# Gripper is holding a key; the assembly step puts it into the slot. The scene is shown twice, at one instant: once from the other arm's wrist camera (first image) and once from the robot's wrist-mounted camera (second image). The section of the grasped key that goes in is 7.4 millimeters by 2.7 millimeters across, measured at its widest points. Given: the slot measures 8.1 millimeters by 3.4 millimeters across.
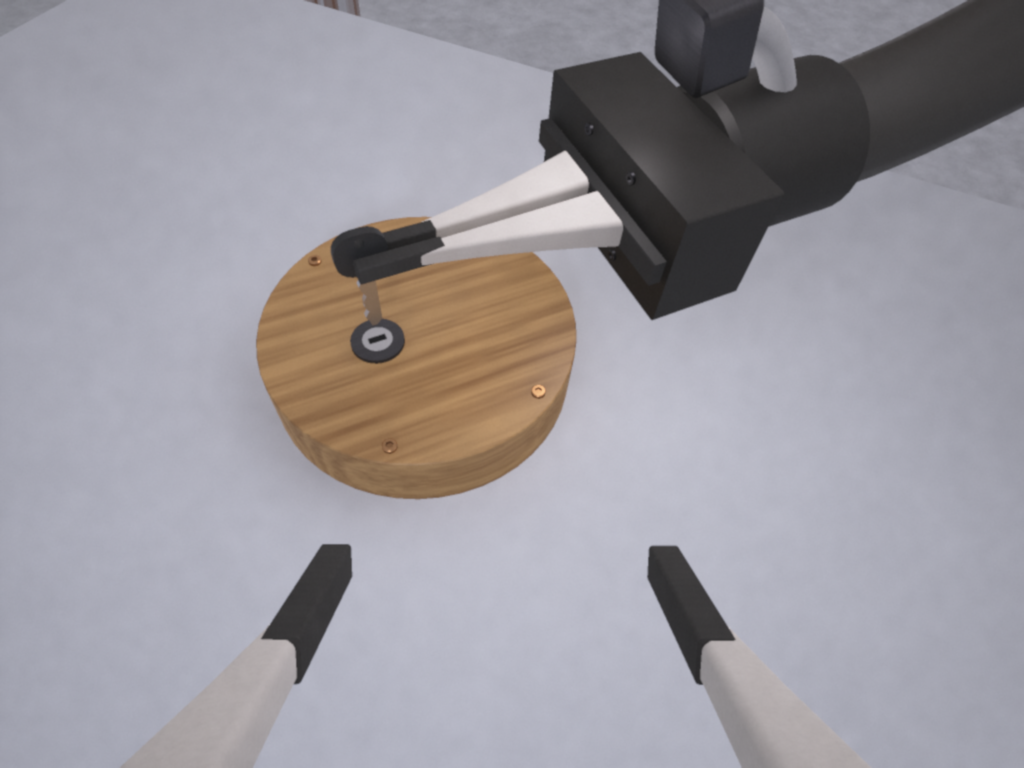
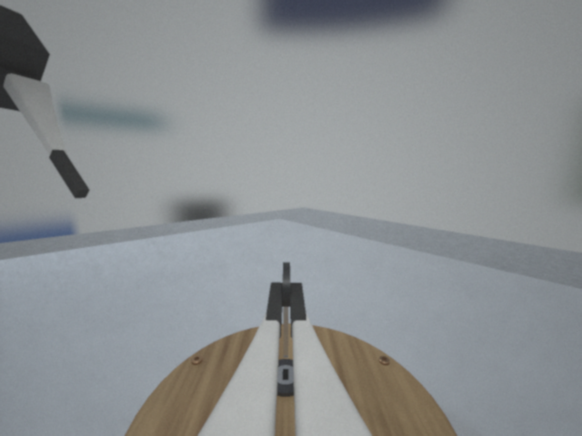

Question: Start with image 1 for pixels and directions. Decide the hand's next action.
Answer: It's lined up and straight, so guide it straight in.
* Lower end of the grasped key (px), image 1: (374, 322)
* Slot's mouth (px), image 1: (377, 338)
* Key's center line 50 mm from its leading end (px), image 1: (356, 235)
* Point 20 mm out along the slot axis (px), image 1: (371, 309)
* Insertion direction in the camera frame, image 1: [-0.05, 0.56, 0.83]
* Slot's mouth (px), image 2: (285, 374)
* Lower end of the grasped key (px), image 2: (285, 355)
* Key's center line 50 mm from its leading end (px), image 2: (286, 268)
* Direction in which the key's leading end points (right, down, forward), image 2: [-0.01, 0.98, 0.18]
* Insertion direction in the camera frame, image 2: [-0.01, 0.98, 0.18]
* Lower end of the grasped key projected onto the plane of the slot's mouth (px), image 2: (285, 374)
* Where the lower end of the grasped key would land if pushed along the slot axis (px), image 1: (377, 339)
